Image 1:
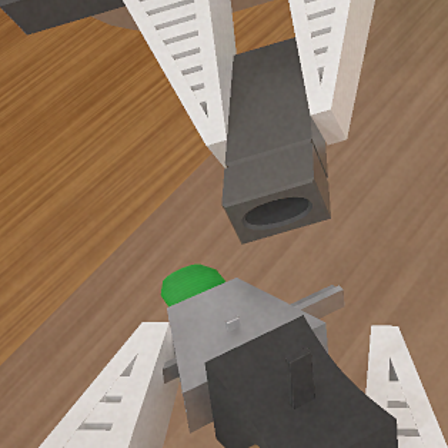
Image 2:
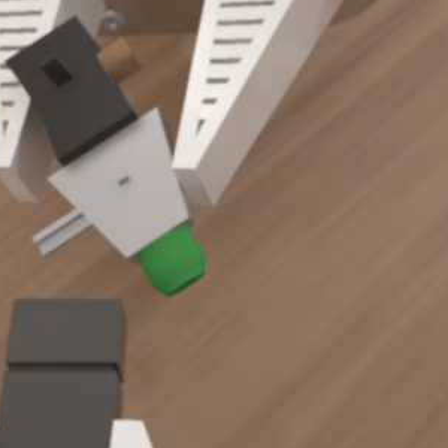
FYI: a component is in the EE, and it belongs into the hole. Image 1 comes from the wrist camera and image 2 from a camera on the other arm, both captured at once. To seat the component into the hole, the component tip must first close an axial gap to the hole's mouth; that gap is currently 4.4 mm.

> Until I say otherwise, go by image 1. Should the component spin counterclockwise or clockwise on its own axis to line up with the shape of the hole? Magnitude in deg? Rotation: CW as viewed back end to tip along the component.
counterclockwise, 16°
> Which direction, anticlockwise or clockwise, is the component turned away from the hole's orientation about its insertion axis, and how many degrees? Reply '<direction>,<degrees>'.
clockwise,16
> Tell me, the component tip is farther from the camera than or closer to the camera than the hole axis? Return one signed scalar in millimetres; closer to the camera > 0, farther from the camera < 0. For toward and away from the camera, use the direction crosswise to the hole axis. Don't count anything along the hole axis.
-8.0
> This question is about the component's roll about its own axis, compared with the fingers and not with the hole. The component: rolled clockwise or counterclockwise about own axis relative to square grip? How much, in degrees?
counterclockwise, 2°
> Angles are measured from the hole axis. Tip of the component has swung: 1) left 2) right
1
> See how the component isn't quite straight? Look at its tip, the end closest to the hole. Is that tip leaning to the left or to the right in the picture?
Left
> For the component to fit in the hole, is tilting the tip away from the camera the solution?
No
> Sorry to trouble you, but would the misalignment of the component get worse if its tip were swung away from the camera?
Yes
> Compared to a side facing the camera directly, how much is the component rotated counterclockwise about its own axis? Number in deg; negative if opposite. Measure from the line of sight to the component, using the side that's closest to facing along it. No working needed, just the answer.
-22
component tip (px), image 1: (182, 274)
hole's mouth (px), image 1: (277, 213)
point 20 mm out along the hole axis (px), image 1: (277, 319)
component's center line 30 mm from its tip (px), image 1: (279, 401)
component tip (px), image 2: (186, 284)
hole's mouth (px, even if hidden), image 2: (72, 309)
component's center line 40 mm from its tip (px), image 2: (69, 80)
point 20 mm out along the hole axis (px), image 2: (84, 179)
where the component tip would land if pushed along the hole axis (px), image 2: (185, 315)
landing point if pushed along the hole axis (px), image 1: (185, 252)
